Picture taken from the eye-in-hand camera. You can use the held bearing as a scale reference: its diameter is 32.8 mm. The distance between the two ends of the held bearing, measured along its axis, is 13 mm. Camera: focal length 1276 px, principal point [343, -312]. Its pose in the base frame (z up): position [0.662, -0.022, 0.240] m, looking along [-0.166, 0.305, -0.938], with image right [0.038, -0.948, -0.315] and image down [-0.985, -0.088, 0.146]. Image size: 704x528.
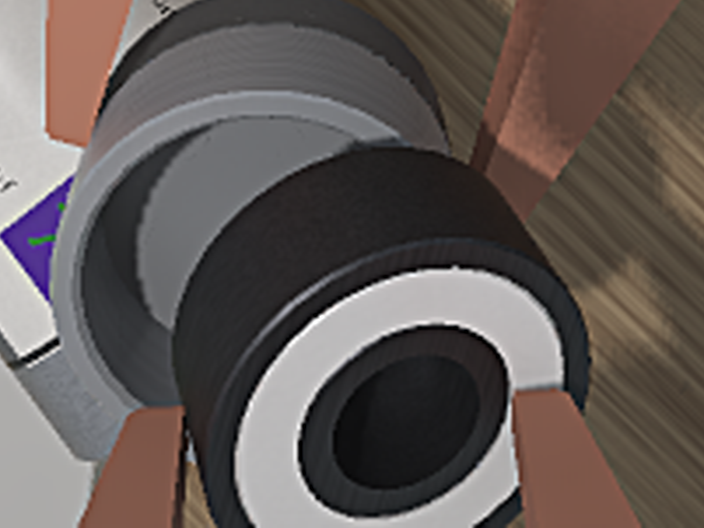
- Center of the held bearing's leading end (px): [356, 312]
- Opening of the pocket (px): [263, 289]
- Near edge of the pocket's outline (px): [260, 121]
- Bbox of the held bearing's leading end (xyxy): [173, 146, 524, 470]
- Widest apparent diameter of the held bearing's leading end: 381 px
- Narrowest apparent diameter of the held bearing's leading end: 288 px
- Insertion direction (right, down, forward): [-0.03, -0.18, 0.98]
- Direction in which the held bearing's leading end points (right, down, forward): [-0.31, -0.24, 0.92]
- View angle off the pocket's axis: 35°
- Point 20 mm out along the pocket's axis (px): [255, 457]
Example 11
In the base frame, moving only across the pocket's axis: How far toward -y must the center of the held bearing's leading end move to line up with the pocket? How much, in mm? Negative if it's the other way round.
-7.8
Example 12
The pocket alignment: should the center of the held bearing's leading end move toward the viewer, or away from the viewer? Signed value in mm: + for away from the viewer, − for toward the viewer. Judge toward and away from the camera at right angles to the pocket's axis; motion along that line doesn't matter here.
1.0
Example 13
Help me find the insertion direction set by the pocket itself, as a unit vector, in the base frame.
[0.01, 0.35, -0.94]
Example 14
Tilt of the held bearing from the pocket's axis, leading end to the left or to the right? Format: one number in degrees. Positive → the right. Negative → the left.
-16
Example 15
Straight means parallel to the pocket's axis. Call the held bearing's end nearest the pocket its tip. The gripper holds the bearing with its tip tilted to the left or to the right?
The tip is tilted to the left.
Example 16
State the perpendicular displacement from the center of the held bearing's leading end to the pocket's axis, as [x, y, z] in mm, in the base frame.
[-1.3, 7.8, 2.9]
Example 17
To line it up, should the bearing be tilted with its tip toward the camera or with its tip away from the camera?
Tilt it 4° with its tip away from the camera.
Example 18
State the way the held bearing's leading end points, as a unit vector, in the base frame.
[0.07, 0.59, -0.80]
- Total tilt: 17°
